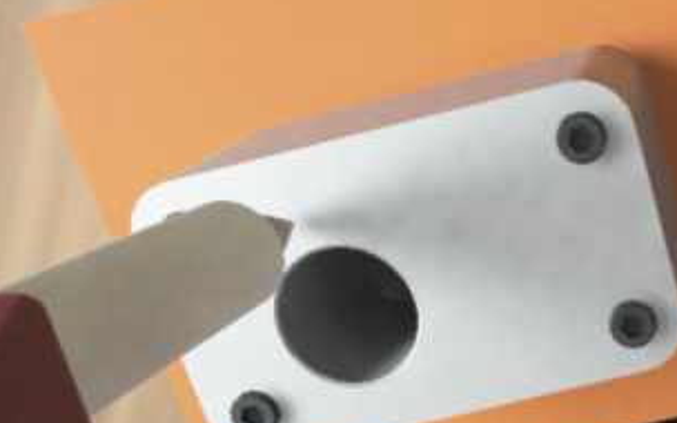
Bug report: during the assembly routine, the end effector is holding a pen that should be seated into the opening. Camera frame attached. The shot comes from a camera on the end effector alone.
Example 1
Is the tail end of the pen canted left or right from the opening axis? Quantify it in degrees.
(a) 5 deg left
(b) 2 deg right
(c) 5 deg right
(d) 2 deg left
d

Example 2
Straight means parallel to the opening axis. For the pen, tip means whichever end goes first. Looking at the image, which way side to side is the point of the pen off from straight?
Right

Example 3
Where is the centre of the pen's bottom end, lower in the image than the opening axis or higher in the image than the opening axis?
Higher

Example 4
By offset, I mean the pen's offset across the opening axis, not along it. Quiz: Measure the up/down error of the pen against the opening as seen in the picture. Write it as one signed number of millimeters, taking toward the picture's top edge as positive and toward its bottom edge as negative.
+10 mm

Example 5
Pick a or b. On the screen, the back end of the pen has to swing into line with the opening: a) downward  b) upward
a

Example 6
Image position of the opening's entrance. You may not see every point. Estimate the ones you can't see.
[347, 317]

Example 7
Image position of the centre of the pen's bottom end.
[289, 224]

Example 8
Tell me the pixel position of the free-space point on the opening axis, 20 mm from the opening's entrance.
[300, 375]

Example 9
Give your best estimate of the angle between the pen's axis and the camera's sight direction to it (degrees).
20 deg

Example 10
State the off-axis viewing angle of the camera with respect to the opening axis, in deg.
21 deg

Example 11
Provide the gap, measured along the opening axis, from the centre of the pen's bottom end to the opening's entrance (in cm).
0.1 cm

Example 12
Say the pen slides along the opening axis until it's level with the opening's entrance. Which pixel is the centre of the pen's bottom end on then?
[291, 222]

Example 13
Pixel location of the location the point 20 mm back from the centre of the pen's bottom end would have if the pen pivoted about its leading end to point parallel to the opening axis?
[231, 272]

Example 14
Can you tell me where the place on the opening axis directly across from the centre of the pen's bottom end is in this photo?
[345, 320]
